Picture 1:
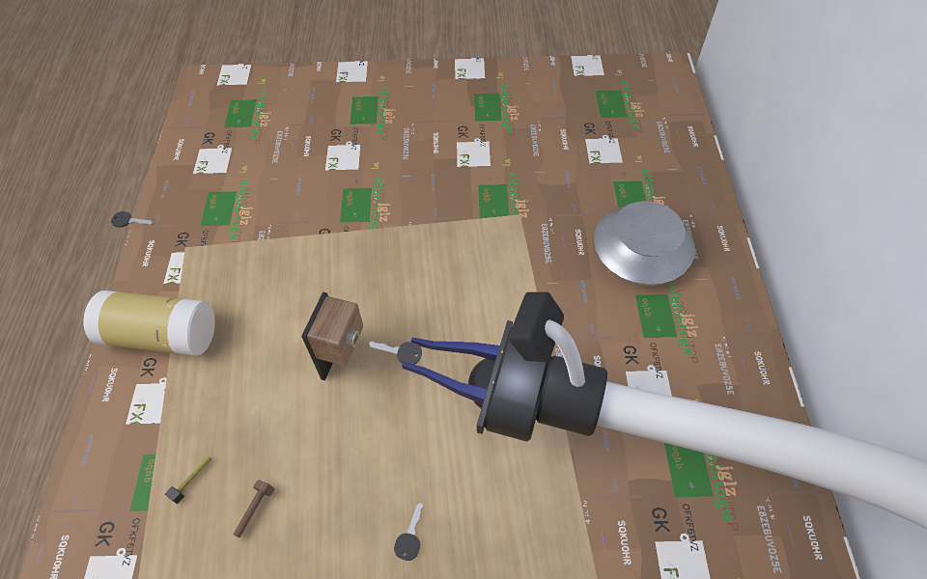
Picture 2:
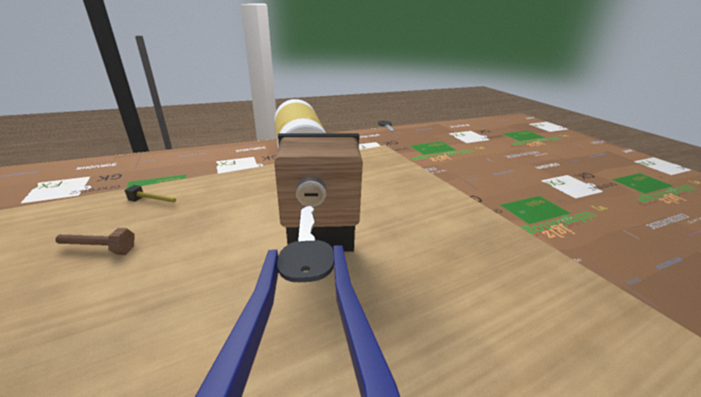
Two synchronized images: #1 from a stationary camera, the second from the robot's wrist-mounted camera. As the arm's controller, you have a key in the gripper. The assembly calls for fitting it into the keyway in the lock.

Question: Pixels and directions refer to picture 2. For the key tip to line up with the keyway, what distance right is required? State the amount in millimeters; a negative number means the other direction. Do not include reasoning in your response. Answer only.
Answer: 0.7

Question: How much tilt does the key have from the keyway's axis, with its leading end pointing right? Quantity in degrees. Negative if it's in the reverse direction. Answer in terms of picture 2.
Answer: 0
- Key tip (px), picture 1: (369, 343)
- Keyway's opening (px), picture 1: (355, 339)
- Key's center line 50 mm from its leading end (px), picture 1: (415, 355)
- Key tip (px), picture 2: (309, 207)
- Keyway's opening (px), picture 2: (311, 194)
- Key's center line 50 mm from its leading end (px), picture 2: (305, 269)
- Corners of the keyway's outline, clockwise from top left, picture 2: (304, 193), (318, 193), (318, 196), (304, 196)
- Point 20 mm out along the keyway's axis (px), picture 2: (310, 212)
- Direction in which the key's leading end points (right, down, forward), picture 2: [-0.08, -0.50, 0.86]
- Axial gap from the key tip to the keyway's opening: 15.6 mm
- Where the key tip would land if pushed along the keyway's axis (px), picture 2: (309, 194)
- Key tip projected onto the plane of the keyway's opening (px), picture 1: (355, 339)

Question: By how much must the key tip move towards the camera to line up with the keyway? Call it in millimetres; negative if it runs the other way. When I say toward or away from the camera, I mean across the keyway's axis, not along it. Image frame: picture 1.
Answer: -0.7

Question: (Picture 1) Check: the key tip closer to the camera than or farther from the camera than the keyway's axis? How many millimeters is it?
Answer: Closer, 0.7 mm
